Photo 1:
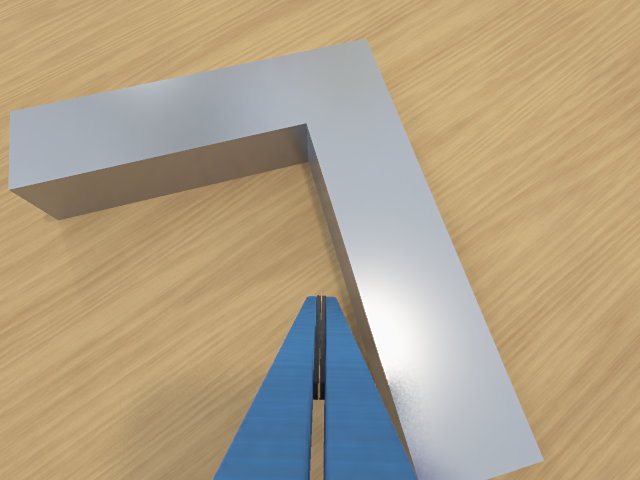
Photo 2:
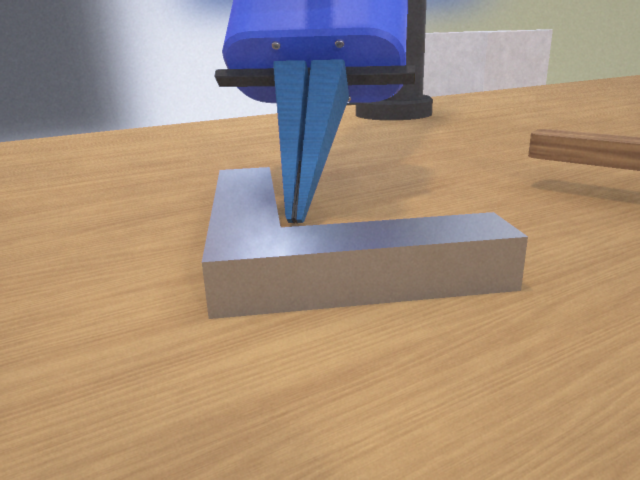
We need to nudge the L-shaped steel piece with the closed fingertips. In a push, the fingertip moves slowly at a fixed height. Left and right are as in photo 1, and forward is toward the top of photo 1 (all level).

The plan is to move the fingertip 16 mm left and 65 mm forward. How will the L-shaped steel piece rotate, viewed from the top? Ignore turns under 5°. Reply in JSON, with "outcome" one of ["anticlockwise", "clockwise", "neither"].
{"outcome": "neither"}

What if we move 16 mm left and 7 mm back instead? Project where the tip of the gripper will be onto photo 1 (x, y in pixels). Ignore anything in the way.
[264, 328]
